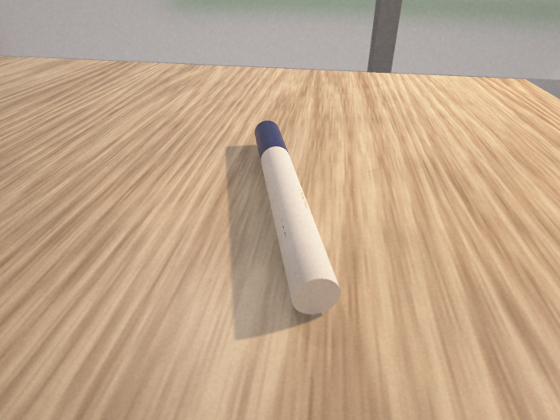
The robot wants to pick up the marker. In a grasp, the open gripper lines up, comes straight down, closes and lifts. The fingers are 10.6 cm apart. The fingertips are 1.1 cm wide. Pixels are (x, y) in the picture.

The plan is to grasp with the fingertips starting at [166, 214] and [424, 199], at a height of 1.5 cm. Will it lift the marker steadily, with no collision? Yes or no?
No
